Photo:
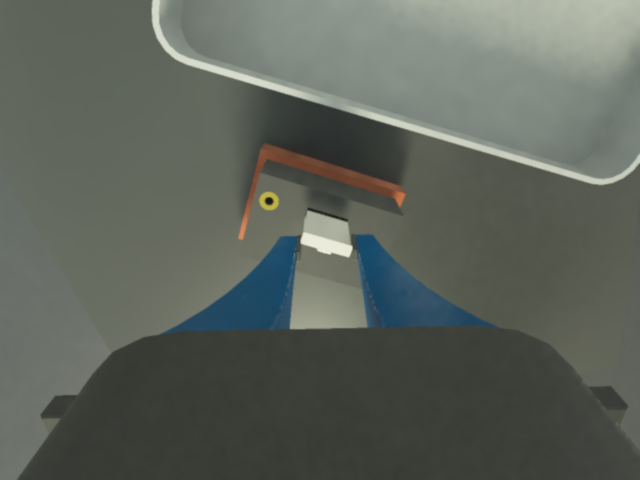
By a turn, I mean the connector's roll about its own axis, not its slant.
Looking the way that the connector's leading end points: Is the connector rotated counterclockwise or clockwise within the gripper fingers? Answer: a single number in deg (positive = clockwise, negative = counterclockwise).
19.2
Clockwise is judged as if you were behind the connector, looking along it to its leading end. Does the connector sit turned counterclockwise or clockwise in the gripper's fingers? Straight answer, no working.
Clockwise
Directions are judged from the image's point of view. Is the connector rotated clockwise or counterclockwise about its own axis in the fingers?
Clockwise
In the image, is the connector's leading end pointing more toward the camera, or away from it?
Away
